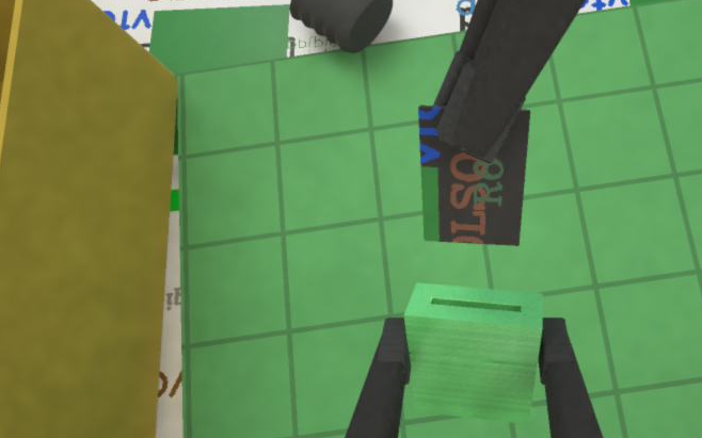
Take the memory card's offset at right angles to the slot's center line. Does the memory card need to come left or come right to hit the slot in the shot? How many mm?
Right, 1 mm

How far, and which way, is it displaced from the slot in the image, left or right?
1 mm left

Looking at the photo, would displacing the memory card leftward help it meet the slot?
No

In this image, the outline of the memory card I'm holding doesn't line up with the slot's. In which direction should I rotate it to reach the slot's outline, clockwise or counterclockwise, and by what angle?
Clockwise, 2.9°.

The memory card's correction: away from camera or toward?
Toward the camera.

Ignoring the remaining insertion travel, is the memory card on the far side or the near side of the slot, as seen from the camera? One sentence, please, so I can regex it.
It is on the far side.

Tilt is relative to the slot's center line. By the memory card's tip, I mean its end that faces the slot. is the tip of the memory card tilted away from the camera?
no

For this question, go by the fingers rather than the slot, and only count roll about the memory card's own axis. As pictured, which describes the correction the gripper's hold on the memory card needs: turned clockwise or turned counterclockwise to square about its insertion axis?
It needs to be turned counterclockwise.

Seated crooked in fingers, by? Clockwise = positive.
+15.4°

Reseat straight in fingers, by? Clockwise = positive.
-15.4°
